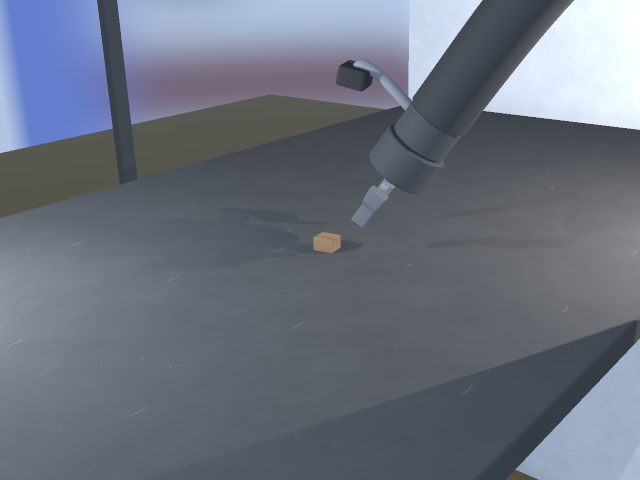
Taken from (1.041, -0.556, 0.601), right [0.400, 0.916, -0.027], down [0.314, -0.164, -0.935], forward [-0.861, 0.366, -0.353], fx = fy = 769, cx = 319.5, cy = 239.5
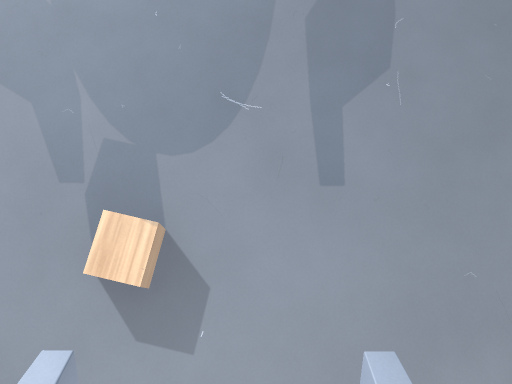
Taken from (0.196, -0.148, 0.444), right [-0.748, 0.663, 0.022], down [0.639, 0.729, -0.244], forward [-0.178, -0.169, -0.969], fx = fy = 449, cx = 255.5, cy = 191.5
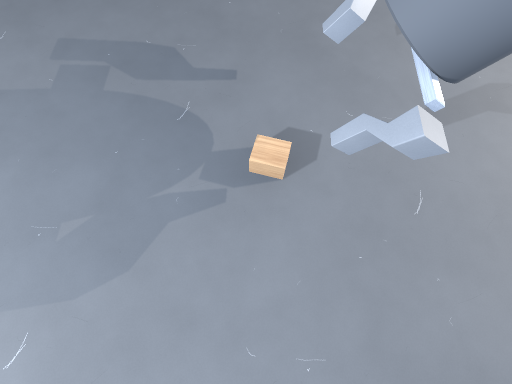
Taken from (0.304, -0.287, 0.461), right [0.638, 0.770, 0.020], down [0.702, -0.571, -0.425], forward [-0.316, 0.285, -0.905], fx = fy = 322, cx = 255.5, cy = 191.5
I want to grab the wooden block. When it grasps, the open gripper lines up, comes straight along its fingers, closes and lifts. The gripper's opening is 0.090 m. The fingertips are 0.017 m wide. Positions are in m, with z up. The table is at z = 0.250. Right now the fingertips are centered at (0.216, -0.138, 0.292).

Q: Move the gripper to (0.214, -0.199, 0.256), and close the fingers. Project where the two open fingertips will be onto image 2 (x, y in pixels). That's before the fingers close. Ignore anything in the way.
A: (24, 239) and (240, 241)

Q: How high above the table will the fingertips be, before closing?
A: 0.006 m

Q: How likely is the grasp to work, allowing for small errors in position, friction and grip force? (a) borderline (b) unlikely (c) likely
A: c
